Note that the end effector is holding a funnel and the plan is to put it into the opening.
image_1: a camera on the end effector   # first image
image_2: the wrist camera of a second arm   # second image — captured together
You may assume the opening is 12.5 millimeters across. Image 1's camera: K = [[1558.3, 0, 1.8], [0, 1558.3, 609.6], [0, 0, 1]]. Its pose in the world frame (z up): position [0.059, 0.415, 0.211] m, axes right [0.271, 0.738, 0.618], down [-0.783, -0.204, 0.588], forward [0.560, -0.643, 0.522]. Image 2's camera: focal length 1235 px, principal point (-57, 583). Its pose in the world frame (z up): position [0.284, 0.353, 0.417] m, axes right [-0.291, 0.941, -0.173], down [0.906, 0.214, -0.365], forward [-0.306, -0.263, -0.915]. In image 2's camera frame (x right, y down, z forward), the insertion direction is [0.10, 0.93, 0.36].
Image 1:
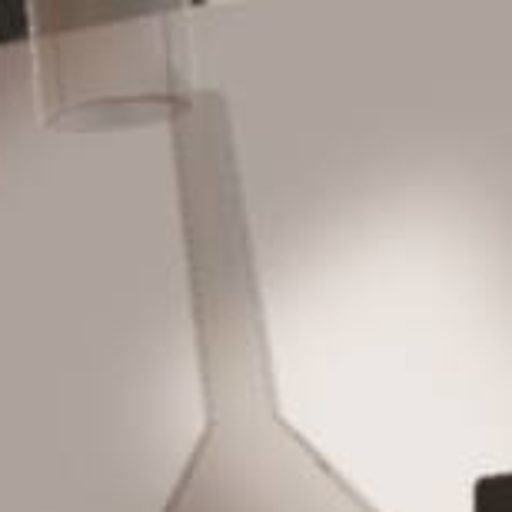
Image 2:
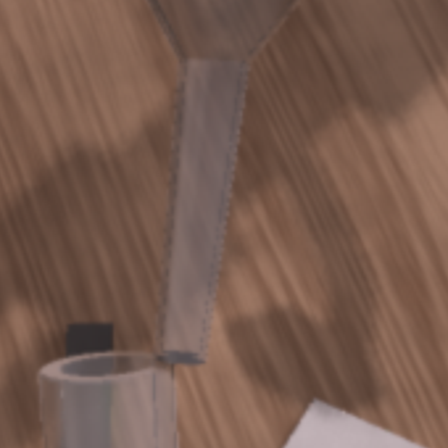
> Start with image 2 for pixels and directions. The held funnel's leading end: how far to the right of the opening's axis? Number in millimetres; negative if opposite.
+9.4
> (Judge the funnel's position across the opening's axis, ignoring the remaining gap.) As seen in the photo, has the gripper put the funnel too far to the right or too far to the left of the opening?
It has put it too far to the right.
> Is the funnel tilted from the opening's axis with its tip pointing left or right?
Left
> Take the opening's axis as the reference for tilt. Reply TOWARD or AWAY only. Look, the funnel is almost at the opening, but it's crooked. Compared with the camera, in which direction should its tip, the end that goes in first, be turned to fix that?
AWAY
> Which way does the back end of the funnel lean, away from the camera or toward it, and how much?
Away from the camera, 3 degrees.
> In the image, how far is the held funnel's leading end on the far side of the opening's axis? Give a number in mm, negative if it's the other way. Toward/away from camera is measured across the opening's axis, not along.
-2.6
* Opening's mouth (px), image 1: (117, 114)
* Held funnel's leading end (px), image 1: (196, 101)
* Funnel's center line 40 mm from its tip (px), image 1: (250, 467)
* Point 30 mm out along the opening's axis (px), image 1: (140, 386)
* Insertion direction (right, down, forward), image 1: [-0.09, -0.99, -0.09]
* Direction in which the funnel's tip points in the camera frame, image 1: [-0.14, -0.99, 0.06]
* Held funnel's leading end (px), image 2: (179, 360)
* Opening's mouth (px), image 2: (105, 365)
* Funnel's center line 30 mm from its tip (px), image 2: (208, 107)
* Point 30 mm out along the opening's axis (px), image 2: (93, 120)
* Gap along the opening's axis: 0.6 mm
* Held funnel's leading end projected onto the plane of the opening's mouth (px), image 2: (179, 364)
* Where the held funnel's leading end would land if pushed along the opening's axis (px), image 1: (195, 96)
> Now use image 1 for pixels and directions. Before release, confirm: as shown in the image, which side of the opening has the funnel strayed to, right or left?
Right
